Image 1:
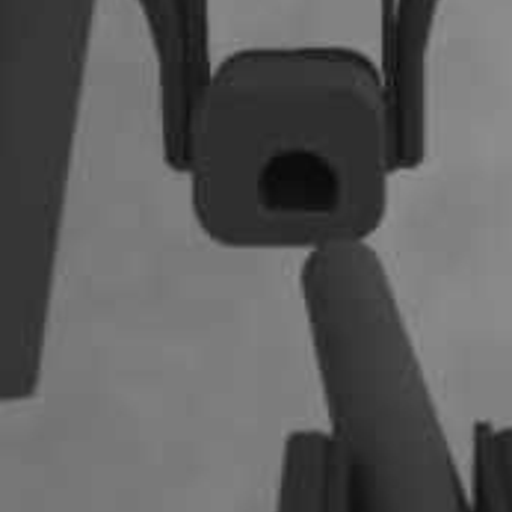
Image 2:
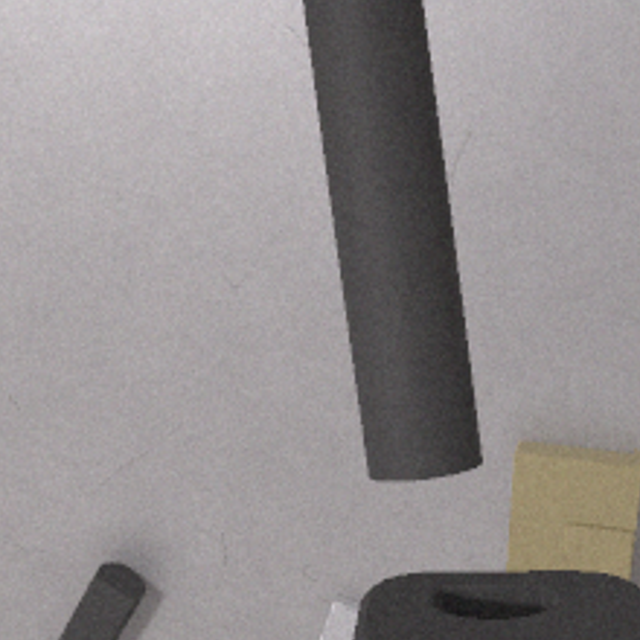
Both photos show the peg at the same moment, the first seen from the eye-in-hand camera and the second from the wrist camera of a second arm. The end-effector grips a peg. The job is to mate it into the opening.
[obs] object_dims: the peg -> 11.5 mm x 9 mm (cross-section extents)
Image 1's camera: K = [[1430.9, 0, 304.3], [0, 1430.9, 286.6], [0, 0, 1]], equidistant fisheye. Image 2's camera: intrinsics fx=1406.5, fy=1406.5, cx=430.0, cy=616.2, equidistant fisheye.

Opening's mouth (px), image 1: (297, 190)
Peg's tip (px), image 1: (342, 277)
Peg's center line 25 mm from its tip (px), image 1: (363, 350)
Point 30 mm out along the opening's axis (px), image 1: (286, 249)
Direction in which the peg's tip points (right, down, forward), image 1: [-0.08, -0.36, 0.93]
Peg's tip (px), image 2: (425, 468)
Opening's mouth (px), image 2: (492, 596)
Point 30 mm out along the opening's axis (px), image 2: (491, 281)
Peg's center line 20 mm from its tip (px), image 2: (399, 270)
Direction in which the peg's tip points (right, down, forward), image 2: [0.13, 0.95, 0.28]
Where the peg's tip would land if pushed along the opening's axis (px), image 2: (427, 564)
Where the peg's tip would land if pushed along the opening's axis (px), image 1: (343, 256)

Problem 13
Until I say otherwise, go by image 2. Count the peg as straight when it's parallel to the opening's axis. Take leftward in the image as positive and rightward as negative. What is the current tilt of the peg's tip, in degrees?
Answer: -7°

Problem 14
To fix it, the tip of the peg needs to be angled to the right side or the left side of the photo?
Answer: It needs to be angled to the left side.

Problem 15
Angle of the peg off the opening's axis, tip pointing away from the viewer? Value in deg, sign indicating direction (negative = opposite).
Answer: -4

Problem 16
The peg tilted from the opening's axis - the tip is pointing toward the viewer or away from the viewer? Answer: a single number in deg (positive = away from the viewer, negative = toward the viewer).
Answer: -4

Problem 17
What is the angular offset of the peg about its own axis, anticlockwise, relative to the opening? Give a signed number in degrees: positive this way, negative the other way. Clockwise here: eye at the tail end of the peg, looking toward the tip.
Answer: 20

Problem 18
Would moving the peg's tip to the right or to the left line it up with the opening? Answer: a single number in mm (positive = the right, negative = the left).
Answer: 6.4

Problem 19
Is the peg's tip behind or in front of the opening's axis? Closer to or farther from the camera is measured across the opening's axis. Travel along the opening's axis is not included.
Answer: Behind
